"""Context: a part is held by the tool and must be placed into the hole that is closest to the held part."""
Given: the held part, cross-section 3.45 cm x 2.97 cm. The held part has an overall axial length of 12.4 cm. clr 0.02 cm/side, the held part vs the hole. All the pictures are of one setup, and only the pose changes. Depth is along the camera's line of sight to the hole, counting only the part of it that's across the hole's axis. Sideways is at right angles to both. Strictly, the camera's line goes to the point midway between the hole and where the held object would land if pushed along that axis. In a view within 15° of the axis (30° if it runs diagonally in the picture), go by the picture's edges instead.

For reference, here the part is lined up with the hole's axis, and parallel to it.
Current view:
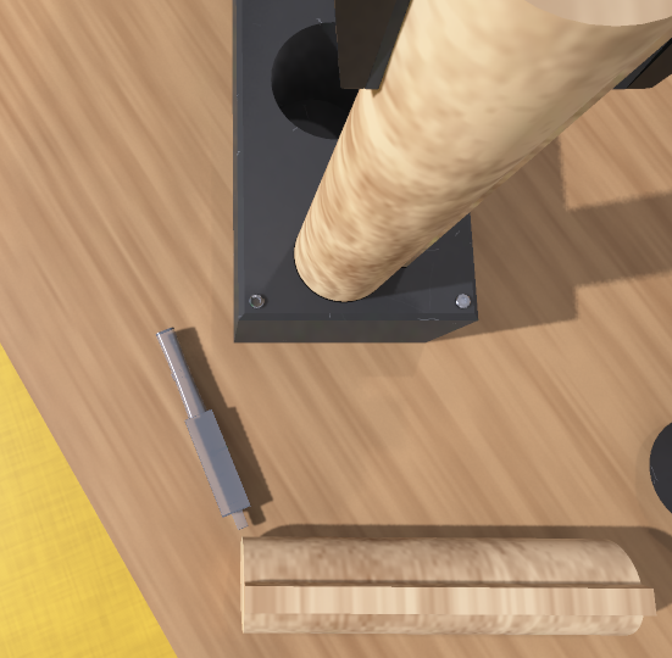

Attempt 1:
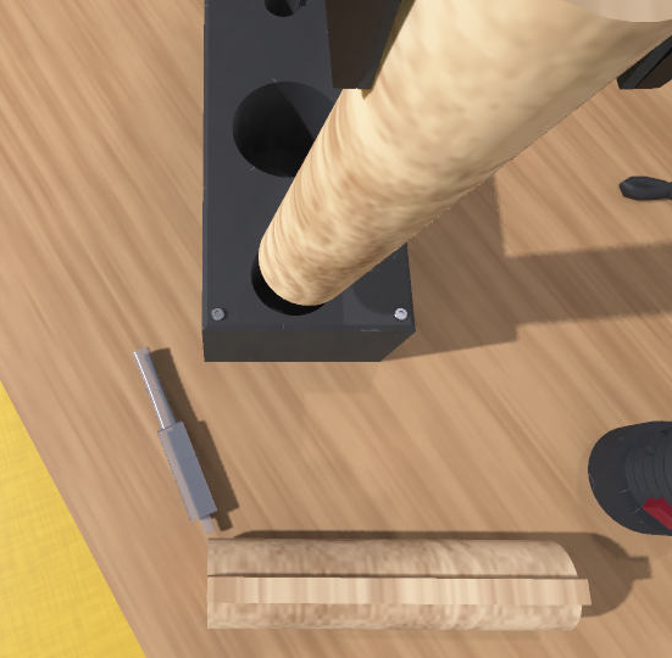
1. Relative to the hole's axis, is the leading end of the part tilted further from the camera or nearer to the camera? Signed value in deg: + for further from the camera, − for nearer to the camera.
3.1
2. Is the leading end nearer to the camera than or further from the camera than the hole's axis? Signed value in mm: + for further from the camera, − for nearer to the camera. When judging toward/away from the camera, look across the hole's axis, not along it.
-4
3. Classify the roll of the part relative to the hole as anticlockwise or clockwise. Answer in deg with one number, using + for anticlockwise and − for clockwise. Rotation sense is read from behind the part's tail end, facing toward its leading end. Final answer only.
1.0
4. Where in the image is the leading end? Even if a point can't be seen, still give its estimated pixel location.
(306, 258)
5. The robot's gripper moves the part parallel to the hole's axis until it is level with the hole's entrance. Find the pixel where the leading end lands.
(295, 287)
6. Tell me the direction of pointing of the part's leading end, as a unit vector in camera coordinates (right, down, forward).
[-0.10, 0.18, 0.98]
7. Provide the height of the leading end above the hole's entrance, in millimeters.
26

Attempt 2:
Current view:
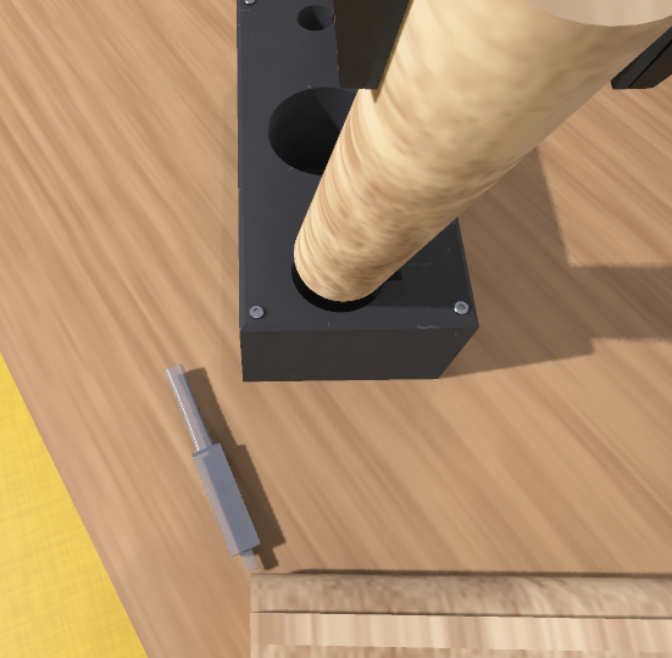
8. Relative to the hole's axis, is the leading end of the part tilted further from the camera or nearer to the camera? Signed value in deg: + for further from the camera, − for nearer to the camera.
13.5
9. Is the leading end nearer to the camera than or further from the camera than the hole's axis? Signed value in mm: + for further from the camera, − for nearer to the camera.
0
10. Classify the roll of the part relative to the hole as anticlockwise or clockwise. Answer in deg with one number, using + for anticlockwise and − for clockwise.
8.4
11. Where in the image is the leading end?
(342, 254)
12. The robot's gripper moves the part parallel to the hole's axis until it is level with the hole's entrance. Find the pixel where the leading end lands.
(338, 270)
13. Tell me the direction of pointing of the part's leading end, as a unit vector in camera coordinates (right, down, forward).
[0.00, 0.17, 0.99]
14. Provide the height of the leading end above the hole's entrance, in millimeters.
10

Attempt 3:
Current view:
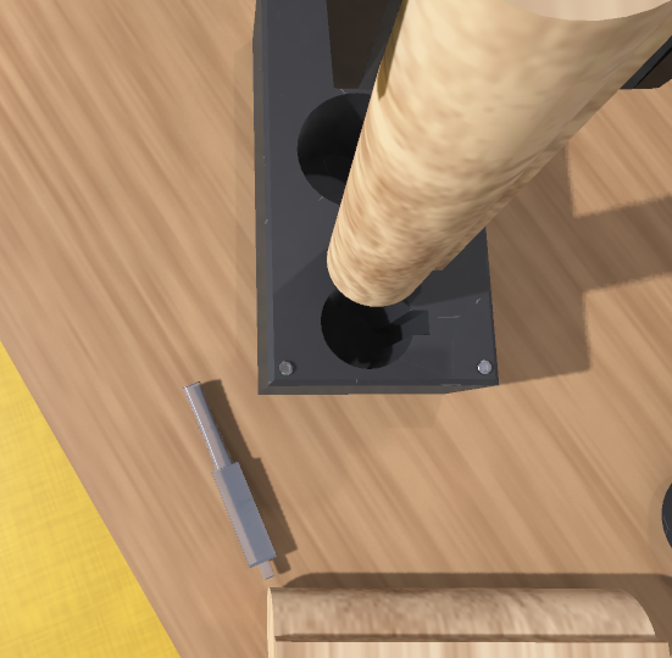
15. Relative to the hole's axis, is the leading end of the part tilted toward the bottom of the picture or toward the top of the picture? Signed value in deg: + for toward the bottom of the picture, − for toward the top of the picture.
1.1
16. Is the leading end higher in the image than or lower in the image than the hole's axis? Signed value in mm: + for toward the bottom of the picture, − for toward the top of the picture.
-17
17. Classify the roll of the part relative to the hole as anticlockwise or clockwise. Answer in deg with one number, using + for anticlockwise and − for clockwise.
-0.2
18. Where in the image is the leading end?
(375, 259)
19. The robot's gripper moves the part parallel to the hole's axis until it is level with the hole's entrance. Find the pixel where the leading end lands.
(366, 270)
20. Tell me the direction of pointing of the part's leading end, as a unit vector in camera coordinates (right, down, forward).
[0.09, 0.19, 0.98]
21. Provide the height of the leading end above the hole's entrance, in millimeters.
12

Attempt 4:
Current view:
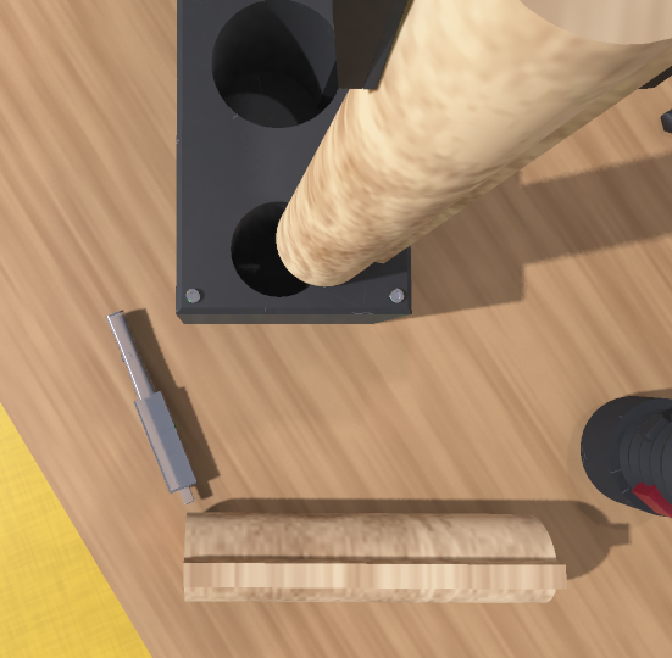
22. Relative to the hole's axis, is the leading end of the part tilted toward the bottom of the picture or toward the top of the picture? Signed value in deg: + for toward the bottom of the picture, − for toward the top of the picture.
3.6
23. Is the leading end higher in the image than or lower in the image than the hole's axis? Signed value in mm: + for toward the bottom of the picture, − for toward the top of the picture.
-3
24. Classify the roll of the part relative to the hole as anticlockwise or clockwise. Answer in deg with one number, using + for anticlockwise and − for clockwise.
-10.6
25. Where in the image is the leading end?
(323, 239)
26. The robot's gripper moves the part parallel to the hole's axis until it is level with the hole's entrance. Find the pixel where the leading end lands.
(322, 240)
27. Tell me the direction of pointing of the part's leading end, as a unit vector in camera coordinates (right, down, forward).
[-0.06, 0.12, 0.99]
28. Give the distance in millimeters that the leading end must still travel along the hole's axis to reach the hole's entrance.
Can't tell exactly when looking along the axis: roughly 0 to 18 mm. A side view would settle it.
